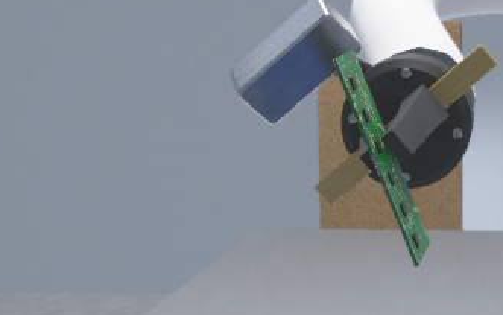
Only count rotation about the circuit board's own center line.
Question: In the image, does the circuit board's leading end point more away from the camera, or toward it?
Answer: toward
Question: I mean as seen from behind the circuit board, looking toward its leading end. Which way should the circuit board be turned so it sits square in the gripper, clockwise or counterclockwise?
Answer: clockwise
